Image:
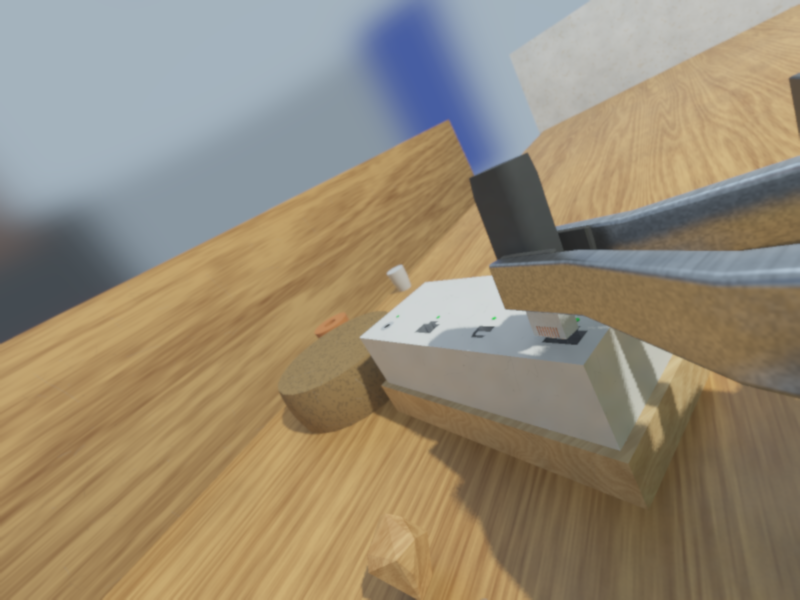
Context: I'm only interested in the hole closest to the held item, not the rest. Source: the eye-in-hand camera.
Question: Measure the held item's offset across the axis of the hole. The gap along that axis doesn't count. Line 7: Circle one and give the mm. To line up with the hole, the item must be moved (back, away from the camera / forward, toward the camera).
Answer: Forward, toward the camera, 0.9 mm
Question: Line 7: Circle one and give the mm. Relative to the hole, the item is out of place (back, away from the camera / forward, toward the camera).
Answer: Back, away from the camera, 0.9 mm
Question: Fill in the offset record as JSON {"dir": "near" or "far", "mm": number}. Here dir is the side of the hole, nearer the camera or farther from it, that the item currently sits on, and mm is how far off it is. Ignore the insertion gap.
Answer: {"dir": "far", "mm": 0.9}
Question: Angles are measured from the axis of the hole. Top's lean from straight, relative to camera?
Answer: 5° away from the camera.
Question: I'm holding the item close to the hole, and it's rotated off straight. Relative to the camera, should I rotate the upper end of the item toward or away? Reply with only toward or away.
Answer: toward
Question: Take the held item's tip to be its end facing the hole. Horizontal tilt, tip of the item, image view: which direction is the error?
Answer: Left
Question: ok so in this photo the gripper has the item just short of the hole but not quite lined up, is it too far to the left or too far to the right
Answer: too far to the left
